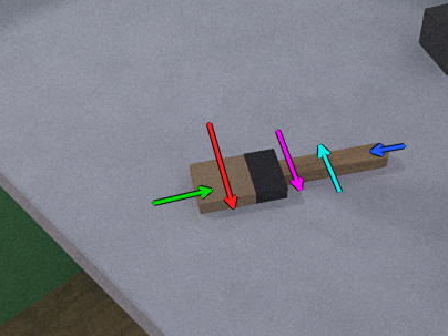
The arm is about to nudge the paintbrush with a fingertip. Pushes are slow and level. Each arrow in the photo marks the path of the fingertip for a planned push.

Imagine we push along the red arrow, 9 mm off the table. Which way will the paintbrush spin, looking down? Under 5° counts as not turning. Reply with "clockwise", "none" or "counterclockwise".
counterclockwise
